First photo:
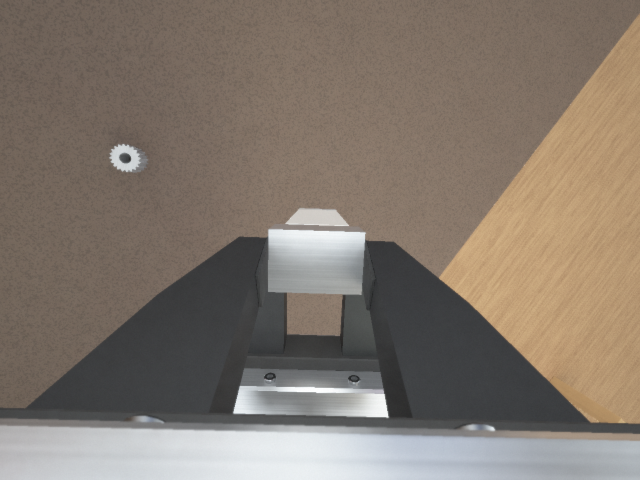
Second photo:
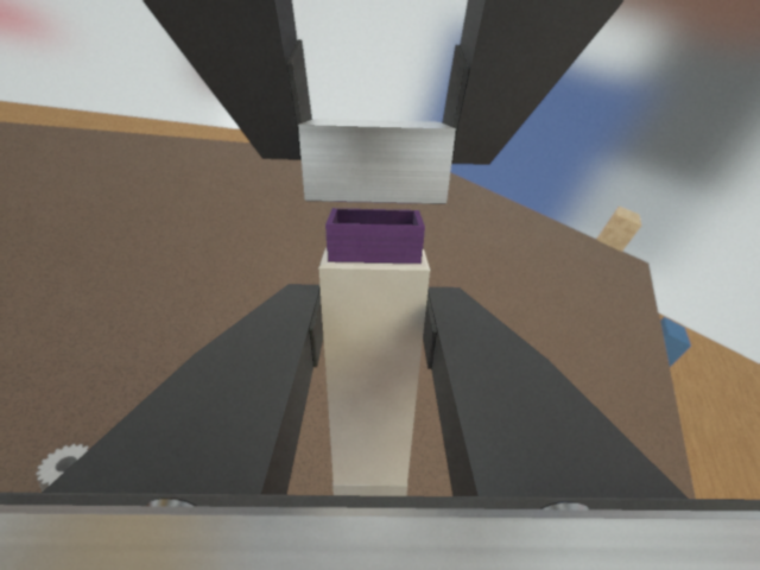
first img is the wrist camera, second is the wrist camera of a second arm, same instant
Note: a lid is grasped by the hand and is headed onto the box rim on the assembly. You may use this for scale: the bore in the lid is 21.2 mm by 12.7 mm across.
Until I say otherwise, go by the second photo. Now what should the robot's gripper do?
It's lined up and straight, so push it straight on.

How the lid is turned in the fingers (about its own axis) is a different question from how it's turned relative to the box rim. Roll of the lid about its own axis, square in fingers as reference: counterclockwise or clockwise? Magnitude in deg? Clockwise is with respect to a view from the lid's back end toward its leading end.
0°
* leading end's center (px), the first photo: [316, 252]
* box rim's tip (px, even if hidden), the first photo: [316, 249]
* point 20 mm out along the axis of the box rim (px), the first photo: [315, 264]
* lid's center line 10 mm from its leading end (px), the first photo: [316, 260]
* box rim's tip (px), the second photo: [375, 216]
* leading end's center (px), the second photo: [376, 191]
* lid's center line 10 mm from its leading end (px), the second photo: [377, 139]
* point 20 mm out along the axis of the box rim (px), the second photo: [377, 113]
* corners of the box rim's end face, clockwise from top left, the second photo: [332, 208], [419, 210], [425, 226], [325, 224]
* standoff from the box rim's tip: 0.005 m
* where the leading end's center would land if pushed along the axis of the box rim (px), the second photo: [375, 216]
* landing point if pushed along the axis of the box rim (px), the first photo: [316, 249]

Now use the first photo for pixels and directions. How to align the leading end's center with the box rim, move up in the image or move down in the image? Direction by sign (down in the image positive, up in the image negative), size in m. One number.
0.000
